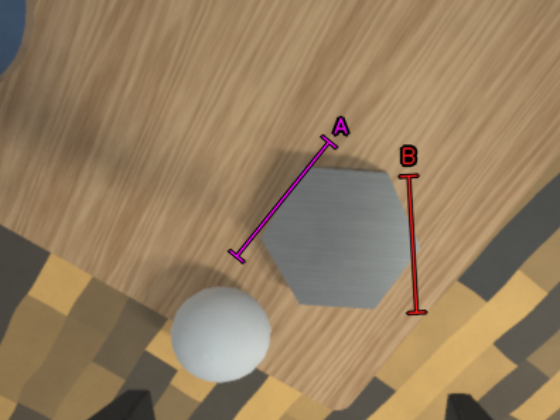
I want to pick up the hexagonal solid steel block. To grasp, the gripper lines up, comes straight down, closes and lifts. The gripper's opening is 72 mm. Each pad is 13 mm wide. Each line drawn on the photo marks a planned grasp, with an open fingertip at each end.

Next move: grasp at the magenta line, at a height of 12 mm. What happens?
It slips out of the fingers as they lift.
